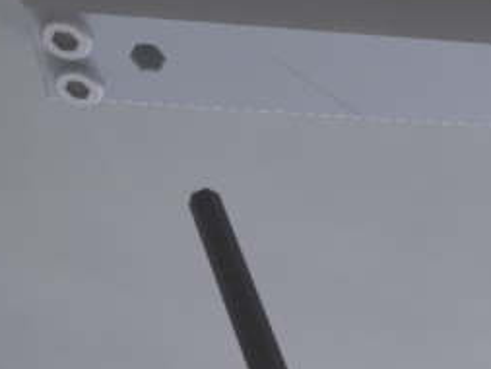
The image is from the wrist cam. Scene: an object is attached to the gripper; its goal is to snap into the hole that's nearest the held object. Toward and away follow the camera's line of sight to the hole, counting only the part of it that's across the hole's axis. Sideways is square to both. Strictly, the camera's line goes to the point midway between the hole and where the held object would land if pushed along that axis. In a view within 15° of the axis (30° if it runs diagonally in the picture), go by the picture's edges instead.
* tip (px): (203, 198)
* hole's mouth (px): (146, 57)
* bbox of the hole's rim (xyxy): [129, 44, 164, 70]
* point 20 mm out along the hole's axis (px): (120, 153)
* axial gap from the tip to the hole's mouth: 15.1 mm
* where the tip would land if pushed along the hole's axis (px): (216, 127)
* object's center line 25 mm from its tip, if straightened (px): (176, 338)
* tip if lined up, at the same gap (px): (127, 128)

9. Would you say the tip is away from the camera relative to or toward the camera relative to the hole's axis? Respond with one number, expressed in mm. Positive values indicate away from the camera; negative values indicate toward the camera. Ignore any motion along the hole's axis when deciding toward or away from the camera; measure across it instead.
9.6

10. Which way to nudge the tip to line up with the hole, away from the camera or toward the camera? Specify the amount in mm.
toward, 9.6 mm

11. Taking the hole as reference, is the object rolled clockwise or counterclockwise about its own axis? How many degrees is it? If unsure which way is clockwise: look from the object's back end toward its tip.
counterclockwise, 14 deg

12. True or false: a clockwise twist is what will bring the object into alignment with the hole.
True

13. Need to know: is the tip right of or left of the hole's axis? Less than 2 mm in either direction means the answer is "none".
right
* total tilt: 21 deg
